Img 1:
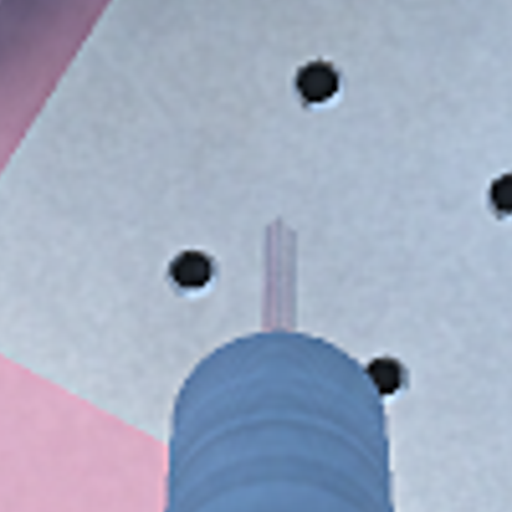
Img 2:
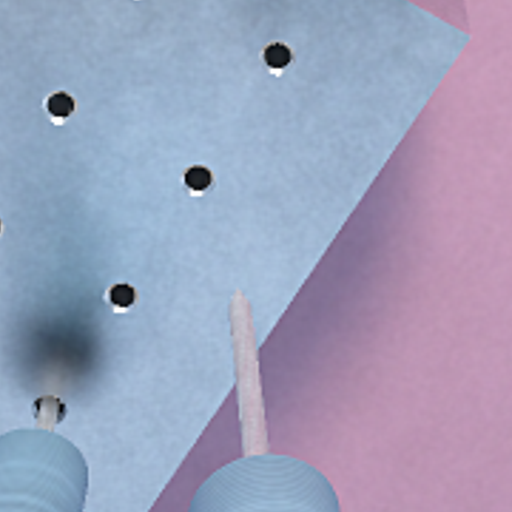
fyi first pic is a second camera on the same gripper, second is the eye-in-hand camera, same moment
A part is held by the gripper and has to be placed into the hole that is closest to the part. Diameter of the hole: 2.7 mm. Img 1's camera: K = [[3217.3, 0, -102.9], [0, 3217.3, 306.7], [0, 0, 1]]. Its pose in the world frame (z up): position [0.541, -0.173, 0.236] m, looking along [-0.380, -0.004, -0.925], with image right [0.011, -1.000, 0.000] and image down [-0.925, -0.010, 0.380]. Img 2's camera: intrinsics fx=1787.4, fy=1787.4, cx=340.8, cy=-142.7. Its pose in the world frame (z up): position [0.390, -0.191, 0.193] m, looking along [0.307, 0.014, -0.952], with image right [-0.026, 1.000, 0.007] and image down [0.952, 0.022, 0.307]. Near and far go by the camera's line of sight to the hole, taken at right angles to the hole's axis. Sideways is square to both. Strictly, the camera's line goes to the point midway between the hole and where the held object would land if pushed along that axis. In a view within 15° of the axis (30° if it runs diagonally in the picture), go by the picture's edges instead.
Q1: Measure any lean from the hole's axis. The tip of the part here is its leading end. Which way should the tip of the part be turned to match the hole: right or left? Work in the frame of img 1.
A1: Left
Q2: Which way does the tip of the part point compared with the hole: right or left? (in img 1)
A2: Right
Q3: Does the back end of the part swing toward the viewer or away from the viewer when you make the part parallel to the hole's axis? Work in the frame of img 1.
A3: Away
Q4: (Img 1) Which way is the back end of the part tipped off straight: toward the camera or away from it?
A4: The back end is tipped toward the camera.
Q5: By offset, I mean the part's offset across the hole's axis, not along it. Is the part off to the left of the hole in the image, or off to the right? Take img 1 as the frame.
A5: It's off to the left.
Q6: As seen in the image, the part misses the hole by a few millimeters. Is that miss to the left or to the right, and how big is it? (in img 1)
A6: To the left, 5.1 mm
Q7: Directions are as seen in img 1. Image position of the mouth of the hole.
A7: (318, 85)
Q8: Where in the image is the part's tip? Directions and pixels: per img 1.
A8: (278, 220)
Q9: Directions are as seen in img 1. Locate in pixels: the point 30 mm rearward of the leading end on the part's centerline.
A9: (278, 426)
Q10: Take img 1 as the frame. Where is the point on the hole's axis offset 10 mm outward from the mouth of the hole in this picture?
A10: (338, 136)
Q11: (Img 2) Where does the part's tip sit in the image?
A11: (237, 289)
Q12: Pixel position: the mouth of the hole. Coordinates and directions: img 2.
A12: (197, 180)
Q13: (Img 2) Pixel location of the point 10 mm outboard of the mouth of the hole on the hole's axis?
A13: (190, 231)
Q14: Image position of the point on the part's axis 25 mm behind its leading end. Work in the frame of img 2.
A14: (258, 471)
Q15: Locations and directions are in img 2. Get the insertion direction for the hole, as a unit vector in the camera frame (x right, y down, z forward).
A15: [-0.01, -0.31, 0.95]
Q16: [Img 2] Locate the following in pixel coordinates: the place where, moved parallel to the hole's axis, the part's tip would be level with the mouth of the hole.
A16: (248, 170)
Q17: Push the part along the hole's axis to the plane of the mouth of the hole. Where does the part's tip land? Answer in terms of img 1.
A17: (241, 102)
